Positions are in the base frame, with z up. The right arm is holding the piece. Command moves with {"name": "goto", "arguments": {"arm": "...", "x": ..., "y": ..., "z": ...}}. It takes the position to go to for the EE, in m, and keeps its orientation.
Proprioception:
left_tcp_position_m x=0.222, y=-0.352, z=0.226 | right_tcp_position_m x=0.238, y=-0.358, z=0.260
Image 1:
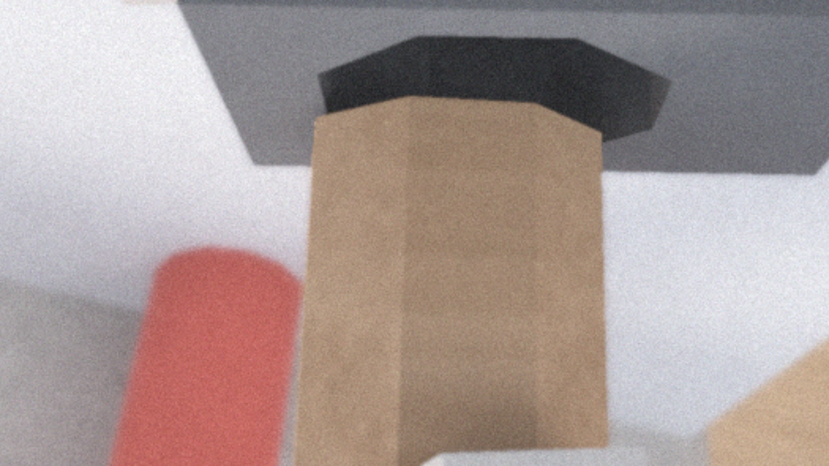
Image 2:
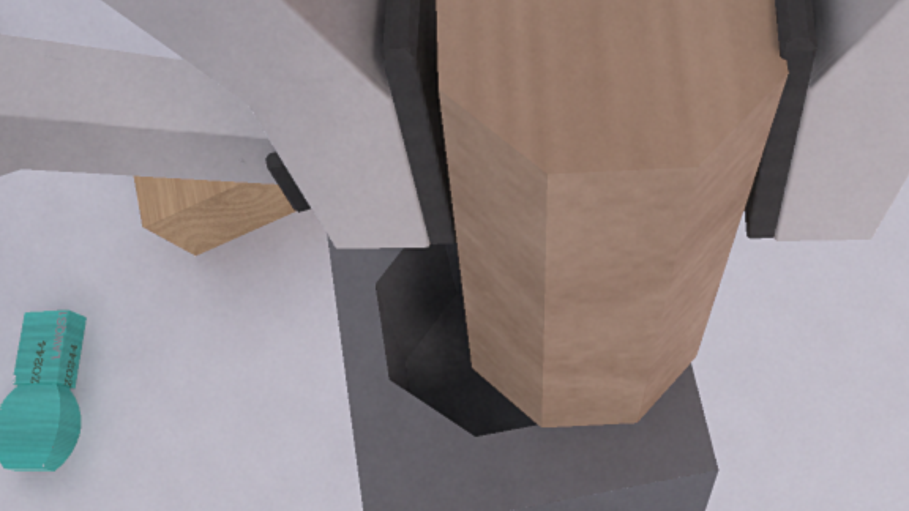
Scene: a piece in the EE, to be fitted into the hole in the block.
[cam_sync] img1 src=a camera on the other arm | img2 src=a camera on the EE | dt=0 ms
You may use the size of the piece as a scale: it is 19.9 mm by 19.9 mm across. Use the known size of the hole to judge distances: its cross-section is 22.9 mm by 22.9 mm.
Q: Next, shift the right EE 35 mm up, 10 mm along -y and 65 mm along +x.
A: {"name": "goto", "arguments": {"arm": "right", "x": 0.303, "y": -0.368, "z": 0.295}}
